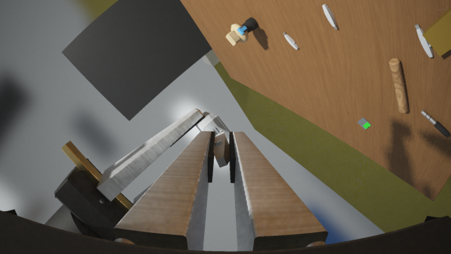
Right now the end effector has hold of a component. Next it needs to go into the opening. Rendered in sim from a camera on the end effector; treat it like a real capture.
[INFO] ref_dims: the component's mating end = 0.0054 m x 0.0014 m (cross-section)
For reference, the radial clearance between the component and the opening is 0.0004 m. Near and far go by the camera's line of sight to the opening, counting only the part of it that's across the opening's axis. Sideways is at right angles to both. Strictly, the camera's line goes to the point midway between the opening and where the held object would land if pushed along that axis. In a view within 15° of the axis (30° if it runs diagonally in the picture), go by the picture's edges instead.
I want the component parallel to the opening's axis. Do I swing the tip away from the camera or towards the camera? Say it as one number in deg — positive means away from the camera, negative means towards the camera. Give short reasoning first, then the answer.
Tip at (222, 133)
30 mm back along its center line: (221, 151)
If it were straight, that would be at (239, 143)
The difference has a component of 9.8 px towards the camera
At about 1.64 px/mm, that's 9.8 / 1.64 = 6.0 mm
Its back end leans asin(6.0 / 30) = 12° that way, so its tip points away from the camera
So: -12
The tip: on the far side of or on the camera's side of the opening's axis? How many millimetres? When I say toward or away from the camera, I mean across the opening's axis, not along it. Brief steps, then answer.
Tip at (222, 133), opening at (217, 131)
Gap along the axis ≈ 11.7 mm
Pushed straight in, it lands at (216, 130)
Its miss has a component of 1.6 px towards the camera
Scale that way ≈ 1.3 px/mm
Offset = 1.6 / 1.3 = 1.2 mm
So: camera's side, 1.2 mm
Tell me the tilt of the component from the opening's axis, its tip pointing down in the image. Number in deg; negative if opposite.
-17
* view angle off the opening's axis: 21 degrees
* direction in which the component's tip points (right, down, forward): [-0.01, -0.31, 0.95]
